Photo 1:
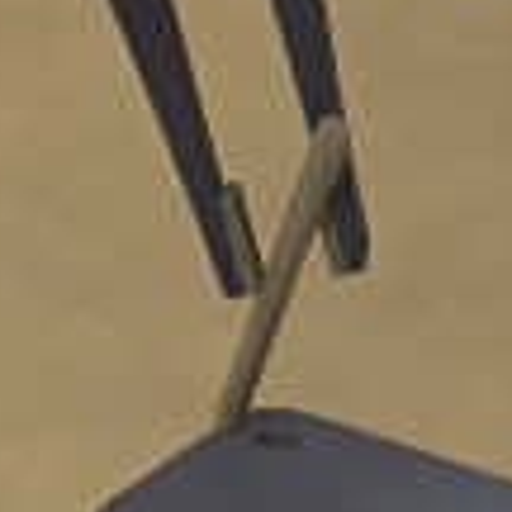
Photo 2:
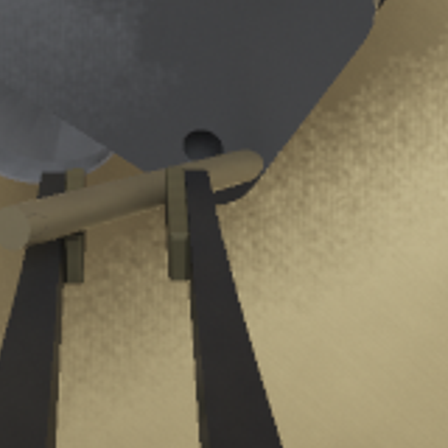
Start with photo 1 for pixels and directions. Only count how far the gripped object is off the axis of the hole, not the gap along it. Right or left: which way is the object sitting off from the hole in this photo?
left

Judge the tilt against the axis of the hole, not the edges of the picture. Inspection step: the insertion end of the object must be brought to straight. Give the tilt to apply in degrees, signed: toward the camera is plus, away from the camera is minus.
22°

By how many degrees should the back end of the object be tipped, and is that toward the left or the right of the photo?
13°, toward the left.

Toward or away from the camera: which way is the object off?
Away from the camera

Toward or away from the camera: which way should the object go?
Toward the camera
